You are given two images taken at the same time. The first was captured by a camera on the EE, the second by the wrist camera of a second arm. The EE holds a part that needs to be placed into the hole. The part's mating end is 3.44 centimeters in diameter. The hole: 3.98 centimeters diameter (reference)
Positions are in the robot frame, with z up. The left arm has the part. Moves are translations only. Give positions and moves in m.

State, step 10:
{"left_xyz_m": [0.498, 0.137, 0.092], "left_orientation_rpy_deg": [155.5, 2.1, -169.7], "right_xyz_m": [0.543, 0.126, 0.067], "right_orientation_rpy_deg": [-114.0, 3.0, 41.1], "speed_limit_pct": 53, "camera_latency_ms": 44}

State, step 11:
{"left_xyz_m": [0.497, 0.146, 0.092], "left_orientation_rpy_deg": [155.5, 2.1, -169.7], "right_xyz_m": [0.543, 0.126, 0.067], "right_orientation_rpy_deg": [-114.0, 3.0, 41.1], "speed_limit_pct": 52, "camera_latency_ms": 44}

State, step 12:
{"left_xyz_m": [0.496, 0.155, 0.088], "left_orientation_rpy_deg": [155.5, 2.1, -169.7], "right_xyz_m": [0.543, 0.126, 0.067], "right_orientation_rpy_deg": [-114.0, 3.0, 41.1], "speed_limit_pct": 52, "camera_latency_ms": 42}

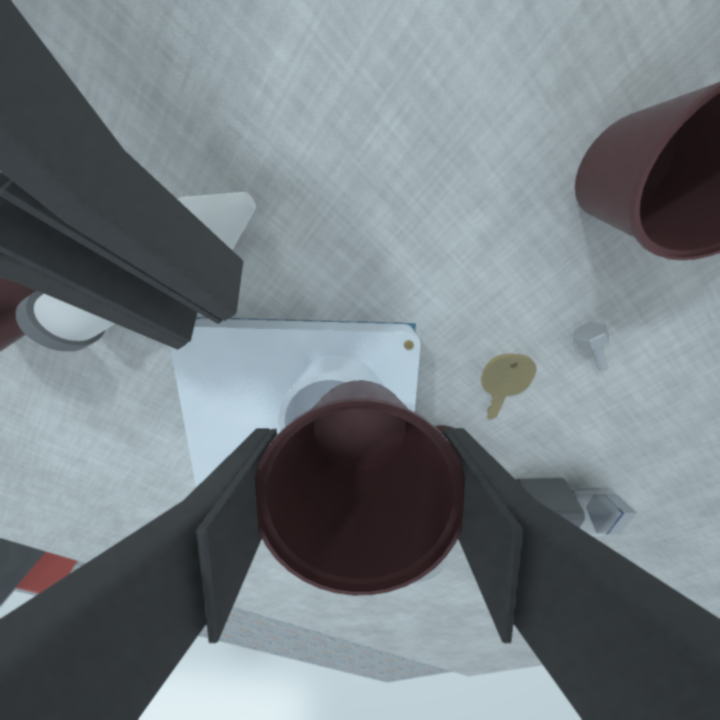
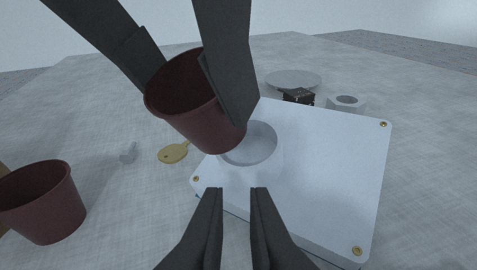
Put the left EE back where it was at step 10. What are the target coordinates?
[0.498, 0.137, 0.092]

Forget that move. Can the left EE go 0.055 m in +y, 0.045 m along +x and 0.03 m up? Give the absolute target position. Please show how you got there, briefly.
Now at [0.496, 0.155, 0.088]
Move by [0.045, 0.055, 0.030]
x: 0.496 + 0.045 = 0.541
y: 0.155 + 0.055 = 0.210
z: 0.088 + 0.030 = 0.118
Answer: [0.541, 0.210, 0.118]
